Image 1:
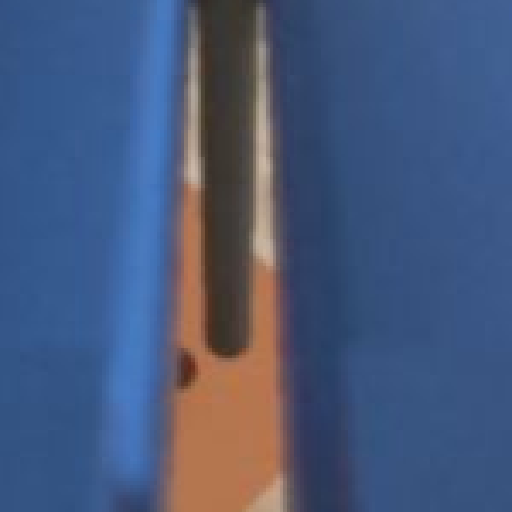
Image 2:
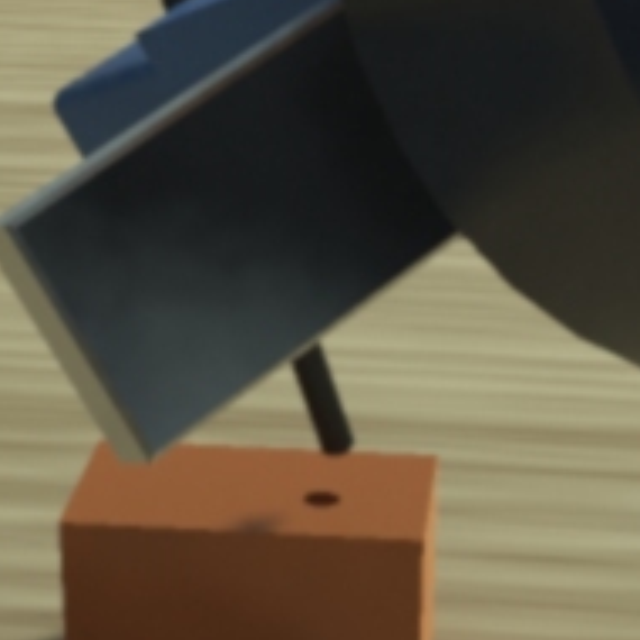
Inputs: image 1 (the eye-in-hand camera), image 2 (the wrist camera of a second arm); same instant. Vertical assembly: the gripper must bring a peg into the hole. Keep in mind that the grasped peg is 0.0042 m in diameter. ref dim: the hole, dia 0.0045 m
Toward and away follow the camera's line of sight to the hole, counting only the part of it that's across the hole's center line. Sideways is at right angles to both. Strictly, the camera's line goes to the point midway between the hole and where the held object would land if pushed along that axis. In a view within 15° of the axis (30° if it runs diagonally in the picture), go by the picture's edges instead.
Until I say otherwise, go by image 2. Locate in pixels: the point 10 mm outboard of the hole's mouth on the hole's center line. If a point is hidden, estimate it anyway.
(321, 421)
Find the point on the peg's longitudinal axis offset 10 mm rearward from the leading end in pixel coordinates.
(316, 383)
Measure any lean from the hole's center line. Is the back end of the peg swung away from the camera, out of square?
No
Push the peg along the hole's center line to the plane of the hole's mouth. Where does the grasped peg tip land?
(338, 492)
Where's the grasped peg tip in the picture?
(339, 448)
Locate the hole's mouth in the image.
(321, 499)
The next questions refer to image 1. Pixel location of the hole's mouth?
(174, 366)
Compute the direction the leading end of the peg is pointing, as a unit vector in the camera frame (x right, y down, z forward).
[0.00, 0.65, 0.76]
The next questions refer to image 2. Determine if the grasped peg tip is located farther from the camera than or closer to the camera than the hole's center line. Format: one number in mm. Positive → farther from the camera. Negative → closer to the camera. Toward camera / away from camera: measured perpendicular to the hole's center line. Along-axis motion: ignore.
1.9
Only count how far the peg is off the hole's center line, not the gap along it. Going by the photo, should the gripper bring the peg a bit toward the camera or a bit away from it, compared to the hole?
A bit toward the camera, 1.9 mm.
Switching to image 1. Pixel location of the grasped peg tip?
(227, 339)
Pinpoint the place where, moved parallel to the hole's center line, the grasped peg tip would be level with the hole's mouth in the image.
(203, 369)
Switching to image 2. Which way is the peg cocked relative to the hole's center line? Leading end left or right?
right
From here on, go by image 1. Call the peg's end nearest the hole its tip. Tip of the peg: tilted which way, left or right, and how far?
17° to the right
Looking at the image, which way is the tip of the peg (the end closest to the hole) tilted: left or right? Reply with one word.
right
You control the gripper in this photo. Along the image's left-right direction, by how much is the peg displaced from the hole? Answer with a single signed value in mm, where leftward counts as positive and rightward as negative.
-2.2 mm
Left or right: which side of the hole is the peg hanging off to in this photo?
right
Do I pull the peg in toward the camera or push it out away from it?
Pull it in toward the camera, 1.8 mm.
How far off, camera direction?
1.8 mm too far from the camera.
